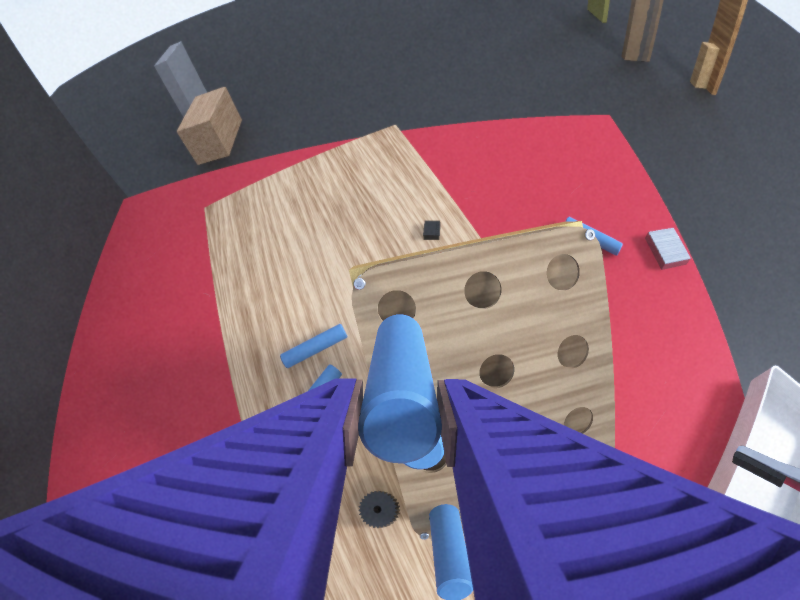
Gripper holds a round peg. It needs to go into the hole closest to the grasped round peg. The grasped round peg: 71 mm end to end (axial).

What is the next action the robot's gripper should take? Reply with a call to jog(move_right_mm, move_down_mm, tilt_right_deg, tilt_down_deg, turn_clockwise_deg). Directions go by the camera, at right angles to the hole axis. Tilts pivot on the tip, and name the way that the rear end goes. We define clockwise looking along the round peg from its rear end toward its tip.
jog(-1.3, -2.9, 0, 0, 0)
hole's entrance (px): (396,309)
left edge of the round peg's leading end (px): (380,335)
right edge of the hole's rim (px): (415,309)
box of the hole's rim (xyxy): [377, 290, 415, 327]
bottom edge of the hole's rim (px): (396,327)
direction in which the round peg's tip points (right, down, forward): [0.00, -0.17, 0.99]
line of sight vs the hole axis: 11 degrees
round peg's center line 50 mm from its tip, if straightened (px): (399,388)
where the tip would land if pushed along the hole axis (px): (399,315)
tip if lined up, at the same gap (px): (396,328)
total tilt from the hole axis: 0 degrees
